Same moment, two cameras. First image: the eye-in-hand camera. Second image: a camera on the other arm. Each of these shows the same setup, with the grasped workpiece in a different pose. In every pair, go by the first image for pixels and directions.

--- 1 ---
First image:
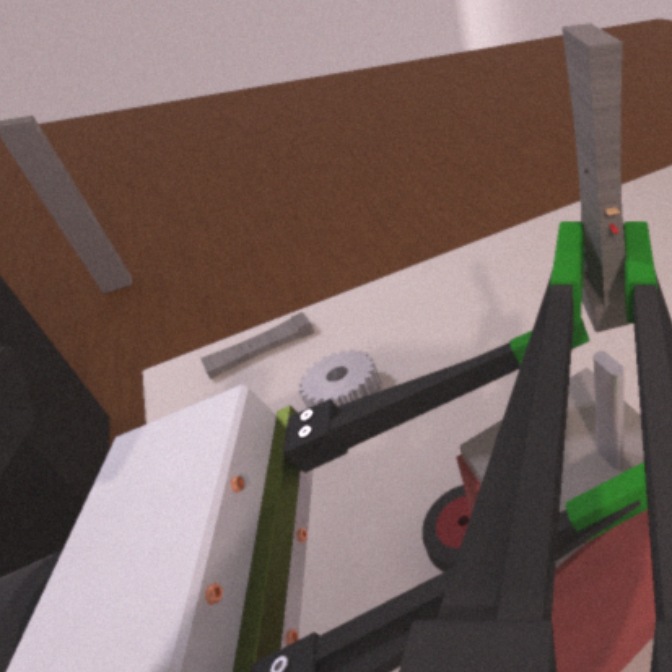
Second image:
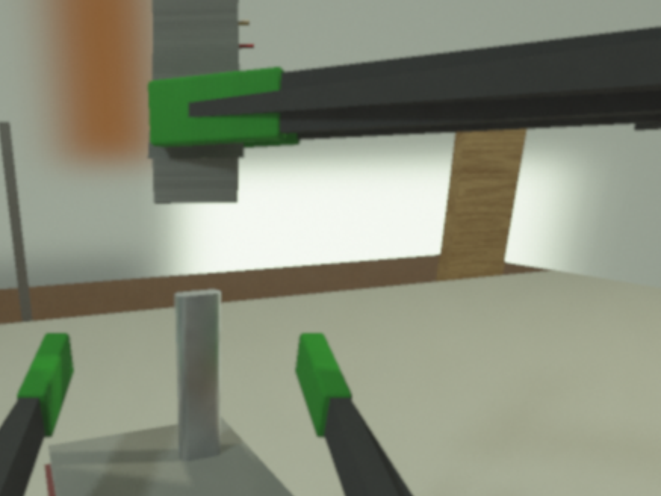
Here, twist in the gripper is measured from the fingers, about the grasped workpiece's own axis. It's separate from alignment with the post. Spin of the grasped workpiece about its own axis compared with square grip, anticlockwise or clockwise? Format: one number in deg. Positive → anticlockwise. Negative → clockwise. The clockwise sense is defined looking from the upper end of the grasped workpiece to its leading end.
17
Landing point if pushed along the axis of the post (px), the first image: [607, 363]
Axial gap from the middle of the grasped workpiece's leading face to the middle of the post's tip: 24 mm

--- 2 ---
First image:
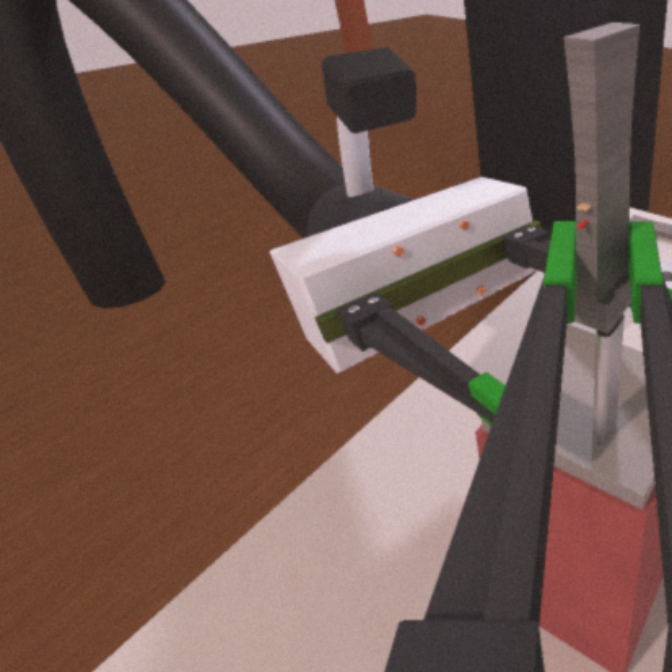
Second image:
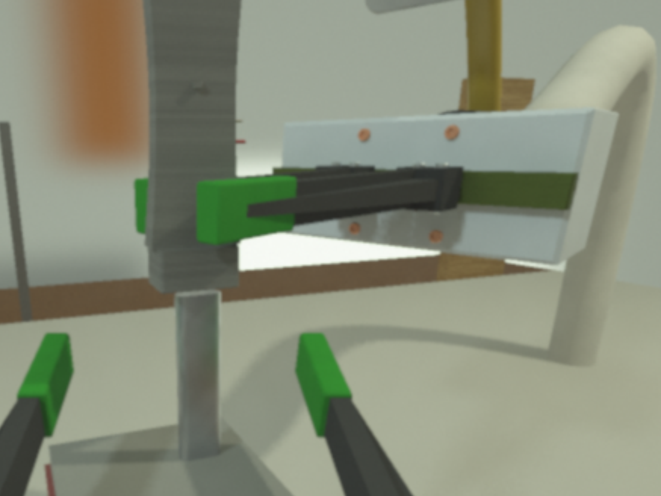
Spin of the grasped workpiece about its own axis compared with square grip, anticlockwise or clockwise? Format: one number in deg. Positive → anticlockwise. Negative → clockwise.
-27
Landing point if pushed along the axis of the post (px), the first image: [603, 315]
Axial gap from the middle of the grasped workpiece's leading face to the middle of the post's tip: 3 mm

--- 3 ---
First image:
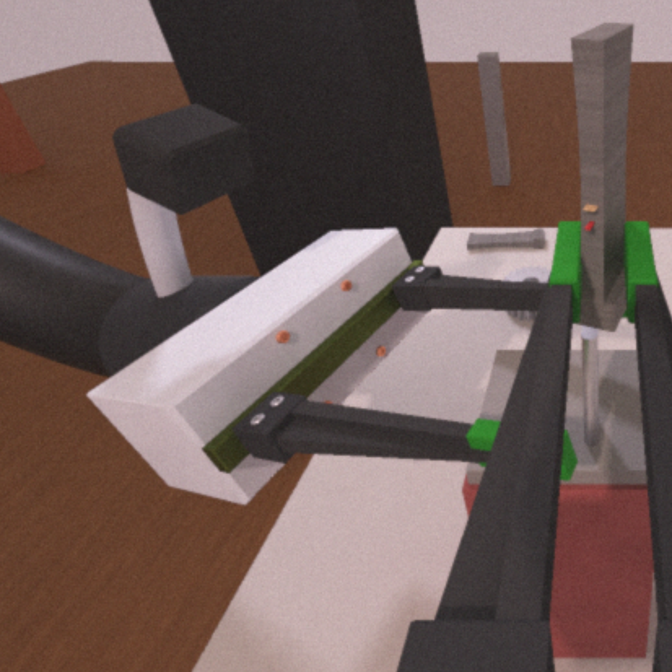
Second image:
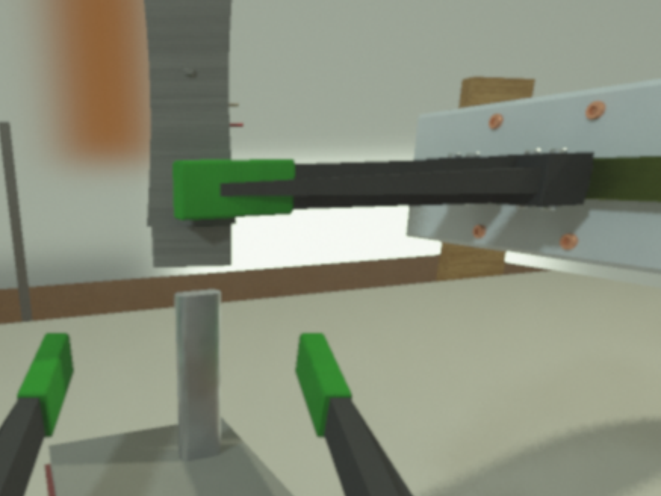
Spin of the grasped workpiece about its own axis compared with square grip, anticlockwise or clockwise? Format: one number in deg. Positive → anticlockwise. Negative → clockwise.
-19
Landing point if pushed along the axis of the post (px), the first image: [604, 326]
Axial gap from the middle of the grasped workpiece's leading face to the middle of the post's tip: 7 mm

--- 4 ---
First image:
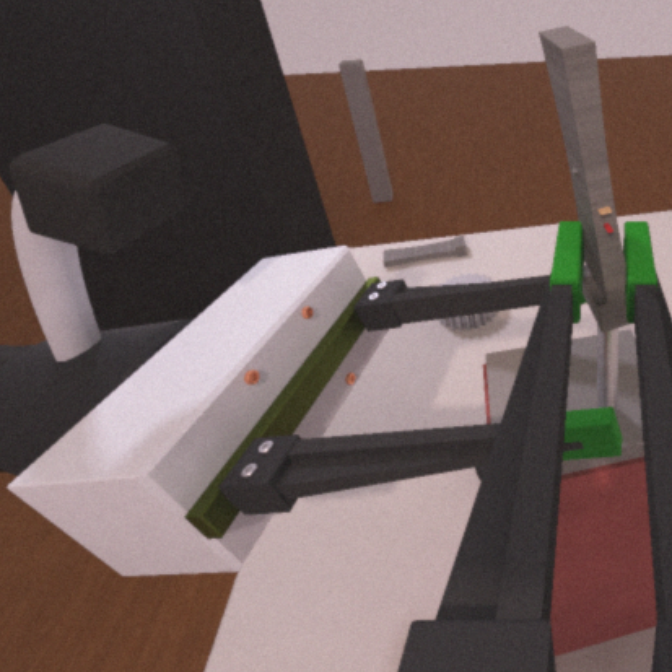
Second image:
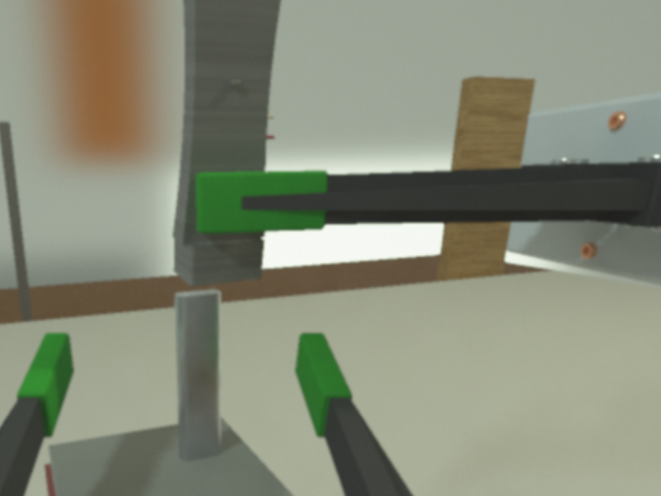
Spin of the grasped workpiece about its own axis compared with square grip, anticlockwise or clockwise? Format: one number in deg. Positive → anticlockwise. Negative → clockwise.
18
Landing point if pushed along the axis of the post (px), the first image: [611, 317]
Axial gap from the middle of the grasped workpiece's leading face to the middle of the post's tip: 4 mm

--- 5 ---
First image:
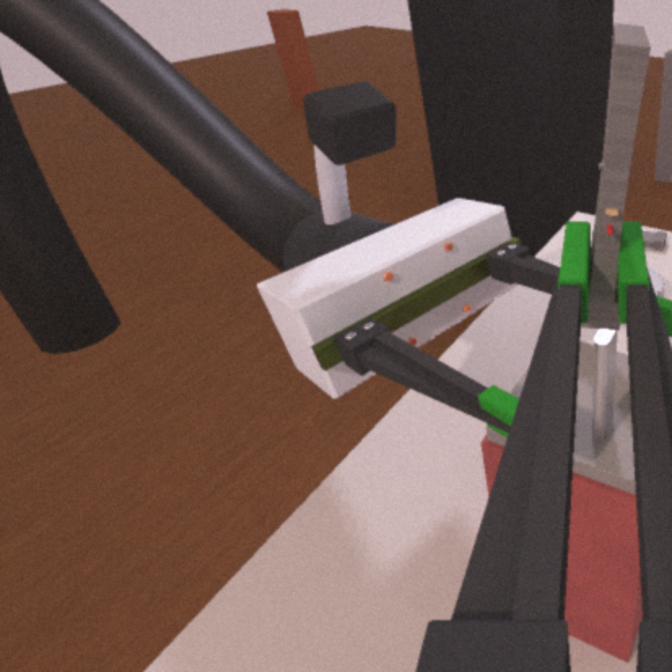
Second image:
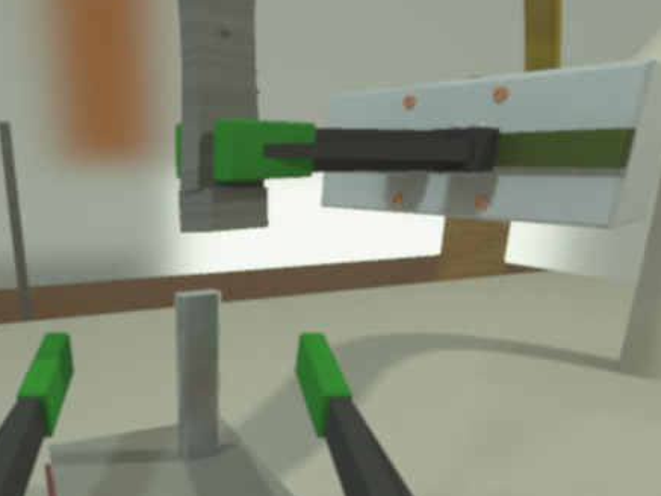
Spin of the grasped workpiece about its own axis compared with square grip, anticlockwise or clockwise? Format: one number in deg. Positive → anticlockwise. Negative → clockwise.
0
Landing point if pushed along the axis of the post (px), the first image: [596, 346]
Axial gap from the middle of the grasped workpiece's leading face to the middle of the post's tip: 16 mm
